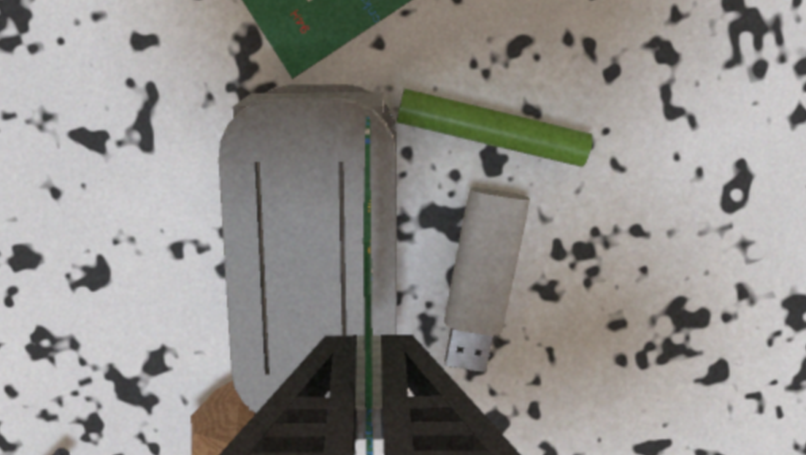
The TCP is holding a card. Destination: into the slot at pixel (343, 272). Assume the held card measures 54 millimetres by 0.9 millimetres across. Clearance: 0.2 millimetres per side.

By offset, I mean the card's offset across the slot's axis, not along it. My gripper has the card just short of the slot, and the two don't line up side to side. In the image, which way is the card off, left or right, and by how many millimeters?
Right, 7.1 mm
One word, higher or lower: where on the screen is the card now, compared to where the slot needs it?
higher
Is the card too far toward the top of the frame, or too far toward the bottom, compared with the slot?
Too far toward the top
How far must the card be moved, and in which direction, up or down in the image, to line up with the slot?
13.8 mm down
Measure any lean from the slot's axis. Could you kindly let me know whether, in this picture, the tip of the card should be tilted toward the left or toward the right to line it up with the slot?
The tip should be tilted toward the right.
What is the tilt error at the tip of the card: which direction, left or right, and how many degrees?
Left, 2°
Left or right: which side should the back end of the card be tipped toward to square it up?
Left
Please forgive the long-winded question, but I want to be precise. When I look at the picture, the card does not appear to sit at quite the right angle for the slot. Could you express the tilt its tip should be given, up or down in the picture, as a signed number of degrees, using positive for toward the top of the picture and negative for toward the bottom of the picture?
-3°
